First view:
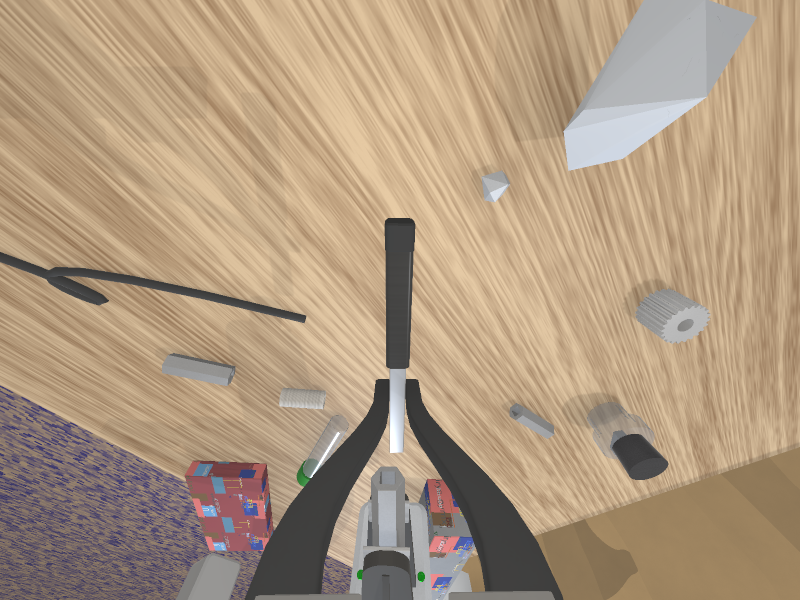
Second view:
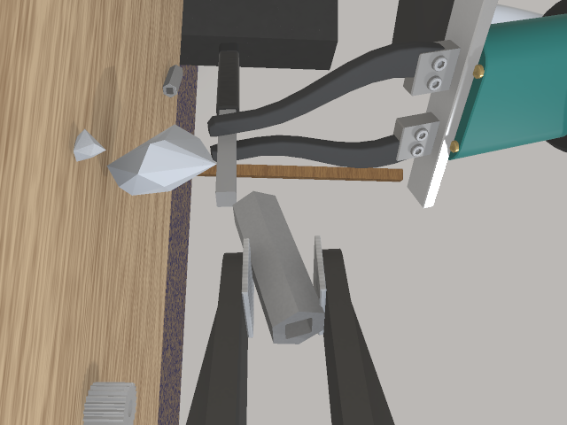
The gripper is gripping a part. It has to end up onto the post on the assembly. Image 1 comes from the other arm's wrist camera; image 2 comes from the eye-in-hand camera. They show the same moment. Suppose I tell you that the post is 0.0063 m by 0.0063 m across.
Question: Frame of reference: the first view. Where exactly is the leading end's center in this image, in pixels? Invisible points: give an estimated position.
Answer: (387, 477)

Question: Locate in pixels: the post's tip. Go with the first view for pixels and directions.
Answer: (396, 446)

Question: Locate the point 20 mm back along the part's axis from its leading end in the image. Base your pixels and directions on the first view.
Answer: (388, 515)

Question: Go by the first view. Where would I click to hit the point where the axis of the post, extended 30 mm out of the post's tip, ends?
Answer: (395, 487)

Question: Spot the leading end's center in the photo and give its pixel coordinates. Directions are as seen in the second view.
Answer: (254, 208)

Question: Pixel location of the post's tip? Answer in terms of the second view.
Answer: (226, 199)

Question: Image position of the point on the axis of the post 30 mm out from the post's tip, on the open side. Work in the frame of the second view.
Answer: (224, 273)

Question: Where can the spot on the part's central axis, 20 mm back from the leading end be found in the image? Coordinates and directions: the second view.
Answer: (272, 258)

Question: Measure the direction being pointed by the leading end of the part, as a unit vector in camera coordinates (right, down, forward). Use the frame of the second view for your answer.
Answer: [-0.29, -0.69, 0.67]

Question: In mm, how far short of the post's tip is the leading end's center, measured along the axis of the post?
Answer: 8.6 mm

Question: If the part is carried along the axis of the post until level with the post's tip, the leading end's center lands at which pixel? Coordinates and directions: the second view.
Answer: (253, 189)

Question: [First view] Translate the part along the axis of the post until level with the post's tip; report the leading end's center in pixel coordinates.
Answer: (387, 464)

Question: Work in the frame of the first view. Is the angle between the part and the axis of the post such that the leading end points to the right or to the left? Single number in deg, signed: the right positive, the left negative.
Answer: -1

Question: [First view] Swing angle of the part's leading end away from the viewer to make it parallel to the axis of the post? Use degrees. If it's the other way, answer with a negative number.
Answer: -13

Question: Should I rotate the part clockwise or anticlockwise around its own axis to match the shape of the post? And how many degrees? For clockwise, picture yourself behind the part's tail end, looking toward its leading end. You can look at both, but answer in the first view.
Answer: 2° clockwise

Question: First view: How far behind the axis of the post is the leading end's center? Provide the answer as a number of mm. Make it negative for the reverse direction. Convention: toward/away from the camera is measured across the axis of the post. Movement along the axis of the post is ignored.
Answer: -8.9

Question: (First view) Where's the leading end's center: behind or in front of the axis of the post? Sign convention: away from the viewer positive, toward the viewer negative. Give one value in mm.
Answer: -8.9

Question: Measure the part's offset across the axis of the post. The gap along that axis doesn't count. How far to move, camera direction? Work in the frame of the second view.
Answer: 4.1 mm away from the camera.
